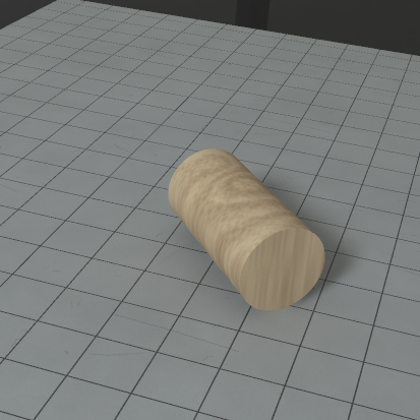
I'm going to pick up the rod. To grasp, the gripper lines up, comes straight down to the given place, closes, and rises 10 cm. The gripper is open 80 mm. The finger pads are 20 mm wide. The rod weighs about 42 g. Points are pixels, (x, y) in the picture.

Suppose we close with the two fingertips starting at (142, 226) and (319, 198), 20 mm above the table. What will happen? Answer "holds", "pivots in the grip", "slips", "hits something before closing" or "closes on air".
holds
